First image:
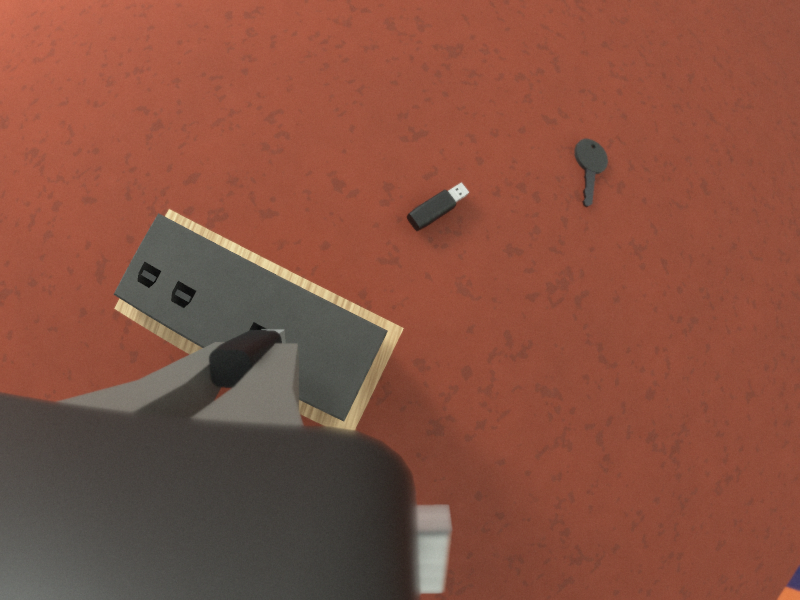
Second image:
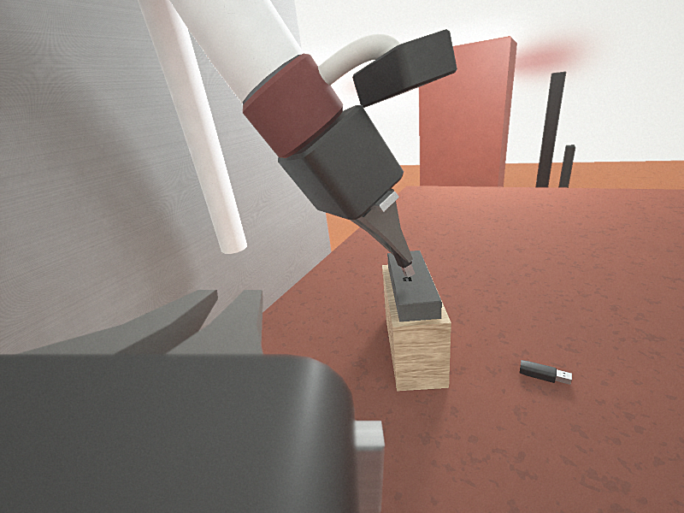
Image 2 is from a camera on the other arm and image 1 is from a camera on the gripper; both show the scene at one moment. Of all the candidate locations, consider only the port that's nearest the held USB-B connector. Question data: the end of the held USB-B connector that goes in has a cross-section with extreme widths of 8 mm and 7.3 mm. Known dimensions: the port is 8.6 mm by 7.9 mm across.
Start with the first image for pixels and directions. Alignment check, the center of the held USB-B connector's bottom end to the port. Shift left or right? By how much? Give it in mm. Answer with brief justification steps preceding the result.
Tip at [274, 340], port at [258, 337]
Gap along the axis ≈ 8.4 mm
Pushed straight in, it lands at [277, 342]
Its miss has a component of 18.4 px right
Scale that way ≈ 2.77 px/mm
Offset = 18.4 / 2.77 = 6.6 mm
Final answer: 6.6 mm left

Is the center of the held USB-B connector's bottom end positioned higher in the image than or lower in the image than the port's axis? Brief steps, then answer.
Tip at [274, 340], port at [258, 337]
Gap along the axis ≈ 8.4 mm
Pushed straight in, it lands at [277, 342]
Its miss has a component of 4.5 px down in the image
Scale that way ≈ 2.83 px/mm
Offset = 4.5 / 2.83 = 1.6 mm
Final answer: Lower

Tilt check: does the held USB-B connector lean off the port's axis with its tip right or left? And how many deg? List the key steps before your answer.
Tip at [274, 340]
30 mm back along its center line: [243, 359]
If it were straight, that would be at [259, 331]
The difference has a component of 15.5 px left
At about 3.61 px/mm, that's 15.5 / 3.61 = 4.3 mm
Its rear end leans asin(4.3 / 30) = 8° that way, so its tip points right
Final answer: 8° right

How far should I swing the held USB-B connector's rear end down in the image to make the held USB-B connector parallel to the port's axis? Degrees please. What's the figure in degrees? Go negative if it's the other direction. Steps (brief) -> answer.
Tip at [274, 340]
30 mm back along its center line: [243, 359]
If it were straight, that would be at [259, 331]
The difference has a component of 28.8 px down in the image
At about 3.72 px/mm, that's 28.8 / 3.72 = 7.7 mm
Its rear end leans asin(7.7 / 30) = 15° that way, so its tip points up in the image
Final answer: -15

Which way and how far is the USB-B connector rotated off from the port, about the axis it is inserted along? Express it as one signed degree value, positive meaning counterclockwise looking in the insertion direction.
+27°

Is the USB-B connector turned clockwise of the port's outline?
No.
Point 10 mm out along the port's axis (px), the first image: [254, 334]
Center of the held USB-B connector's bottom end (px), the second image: [409, 274]
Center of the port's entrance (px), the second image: [407, 279]
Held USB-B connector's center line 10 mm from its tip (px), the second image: [405, 265]
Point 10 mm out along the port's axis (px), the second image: [406, 269]
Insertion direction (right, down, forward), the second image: [0.12, 0.89, 0.44]
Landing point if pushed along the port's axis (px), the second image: [409, 282]
